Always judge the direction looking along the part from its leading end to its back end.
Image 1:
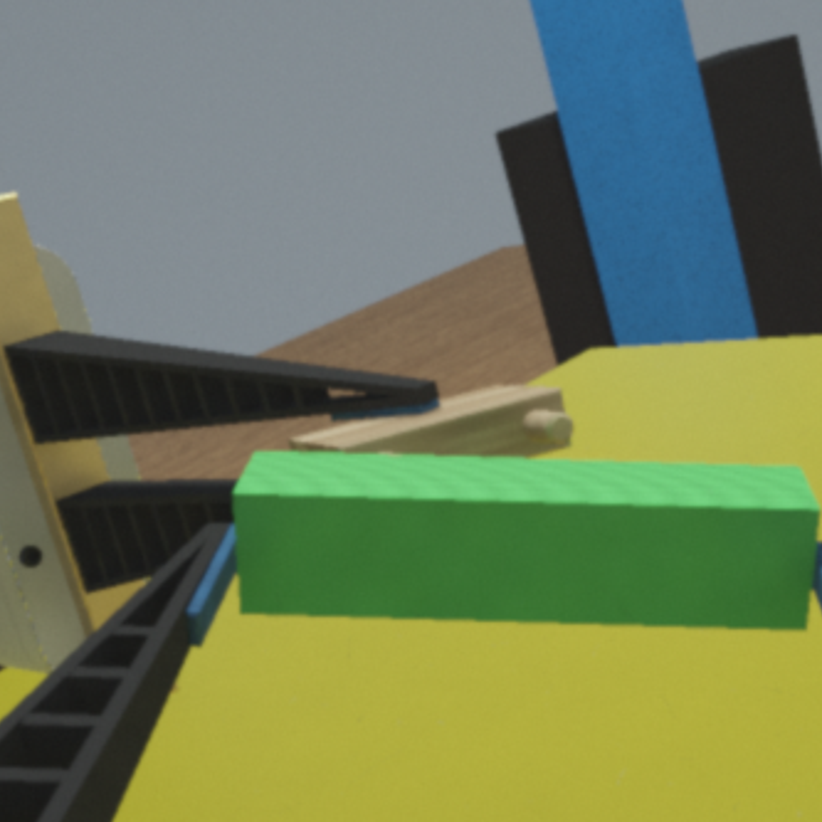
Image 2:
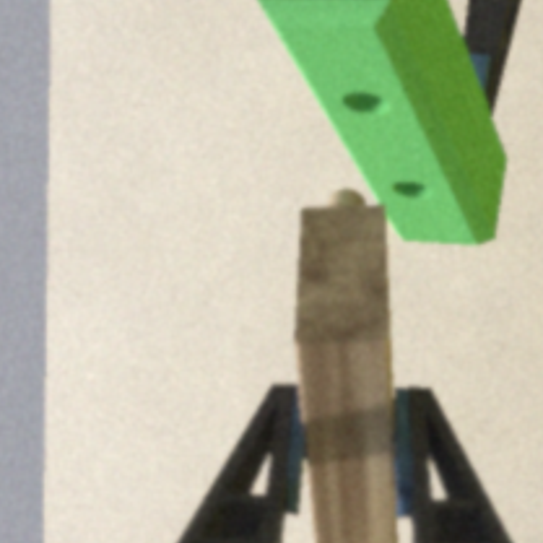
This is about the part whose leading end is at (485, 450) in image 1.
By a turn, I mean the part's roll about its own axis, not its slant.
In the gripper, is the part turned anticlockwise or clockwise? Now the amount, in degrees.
clockwise, 4°
